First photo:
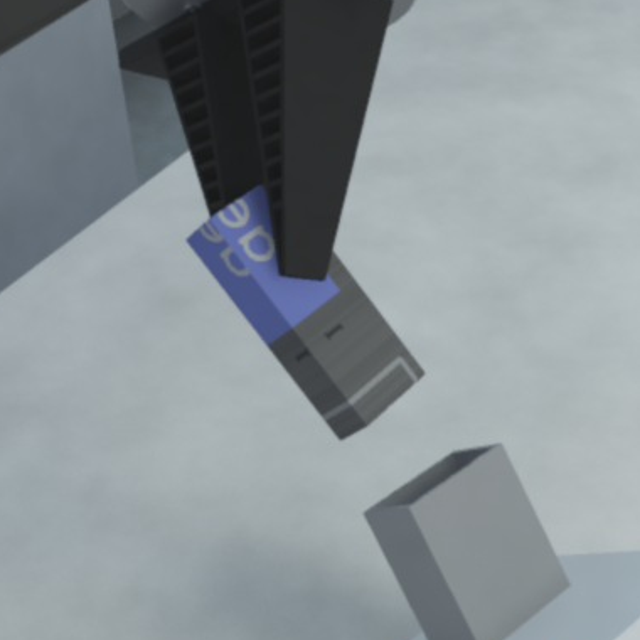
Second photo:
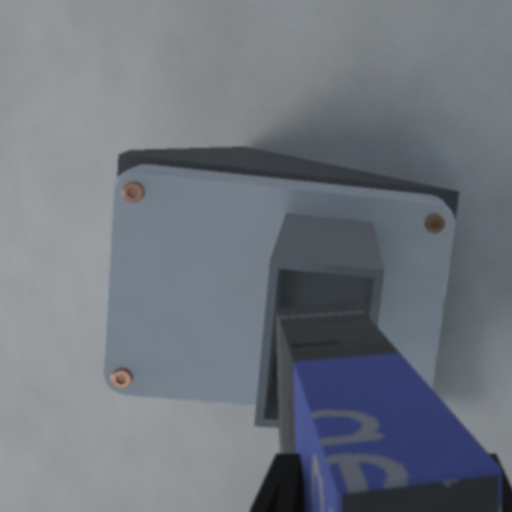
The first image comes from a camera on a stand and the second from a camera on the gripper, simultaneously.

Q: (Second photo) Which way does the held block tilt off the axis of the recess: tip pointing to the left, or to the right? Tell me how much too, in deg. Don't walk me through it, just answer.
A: Left, 8°

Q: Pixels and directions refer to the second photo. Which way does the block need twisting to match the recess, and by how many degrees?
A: Clockwise, 7°

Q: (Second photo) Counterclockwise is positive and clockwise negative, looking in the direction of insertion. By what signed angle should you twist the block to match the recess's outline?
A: -7°

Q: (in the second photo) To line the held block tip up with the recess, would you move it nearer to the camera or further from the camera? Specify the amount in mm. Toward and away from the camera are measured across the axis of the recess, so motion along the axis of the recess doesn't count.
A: Further, 4 mm

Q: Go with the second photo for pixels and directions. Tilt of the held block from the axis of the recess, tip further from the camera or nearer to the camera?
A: Further

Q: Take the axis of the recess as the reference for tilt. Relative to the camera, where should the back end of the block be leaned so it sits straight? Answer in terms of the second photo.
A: Away from the camera

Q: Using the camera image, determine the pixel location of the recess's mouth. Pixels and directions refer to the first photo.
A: (432,477)

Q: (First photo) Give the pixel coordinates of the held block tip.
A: (383,407)

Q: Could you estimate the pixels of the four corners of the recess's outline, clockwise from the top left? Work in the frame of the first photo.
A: (370,509), (452,453), (493,446), (410,504)

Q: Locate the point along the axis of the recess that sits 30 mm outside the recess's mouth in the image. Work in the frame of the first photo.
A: (381,375)

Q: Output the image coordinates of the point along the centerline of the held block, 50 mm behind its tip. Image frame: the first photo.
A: (264,250)

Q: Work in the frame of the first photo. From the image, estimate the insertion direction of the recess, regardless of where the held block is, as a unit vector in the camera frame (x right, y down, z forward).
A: [0.43, 0.89, 0.18]

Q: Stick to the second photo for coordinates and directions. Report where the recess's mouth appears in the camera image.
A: (318,349)

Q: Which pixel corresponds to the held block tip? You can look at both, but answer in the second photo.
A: (317,381)

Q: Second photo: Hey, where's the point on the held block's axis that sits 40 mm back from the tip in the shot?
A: (365,496)

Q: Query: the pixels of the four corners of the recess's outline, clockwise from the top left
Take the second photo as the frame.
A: (278,268), (374,277), (356,426), (263,418)

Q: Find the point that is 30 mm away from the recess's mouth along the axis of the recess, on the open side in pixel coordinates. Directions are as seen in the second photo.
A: (313,424)

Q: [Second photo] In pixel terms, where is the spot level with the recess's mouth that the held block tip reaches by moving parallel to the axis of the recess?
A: (320,331)

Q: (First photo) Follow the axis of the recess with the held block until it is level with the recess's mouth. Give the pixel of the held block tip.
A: (422,484)
